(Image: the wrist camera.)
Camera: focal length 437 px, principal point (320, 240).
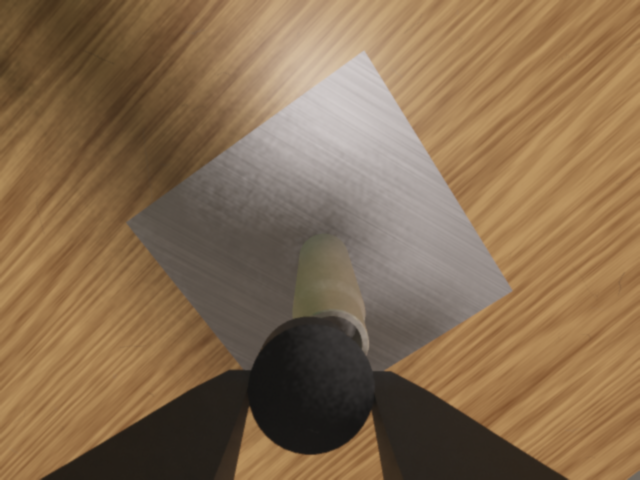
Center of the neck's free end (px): (331, 345)
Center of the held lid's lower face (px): (308, 367)
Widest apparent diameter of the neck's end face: 72 px
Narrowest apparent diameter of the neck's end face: 66 px
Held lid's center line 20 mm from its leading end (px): (311, 386)
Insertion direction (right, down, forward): [-0.01, -0.22, 0.98]
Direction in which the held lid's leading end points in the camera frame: [-0.06, 0.10, 0.99]

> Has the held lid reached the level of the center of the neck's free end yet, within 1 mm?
No
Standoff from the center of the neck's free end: 10.2 mm
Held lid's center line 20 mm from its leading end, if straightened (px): (307, 416)
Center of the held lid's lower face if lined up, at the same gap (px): (333, 363)
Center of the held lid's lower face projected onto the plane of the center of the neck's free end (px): (308, 349)

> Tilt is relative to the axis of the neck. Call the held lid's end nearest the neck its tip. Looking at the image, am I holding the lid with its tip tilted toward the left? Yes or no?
Yes

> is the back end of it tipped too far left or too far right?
right

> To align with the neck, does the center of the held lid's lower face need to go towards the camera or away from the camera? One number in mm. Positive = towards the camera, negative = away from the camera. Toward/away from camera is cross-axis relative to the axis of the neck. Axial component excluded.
1.1

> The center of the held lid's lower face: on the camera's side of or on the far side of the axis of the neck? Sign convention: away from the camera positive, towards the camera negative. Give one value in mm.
1.1

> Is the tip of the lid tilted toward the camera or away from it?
away

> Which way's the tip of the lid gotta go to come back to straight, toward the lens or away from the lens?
Toward
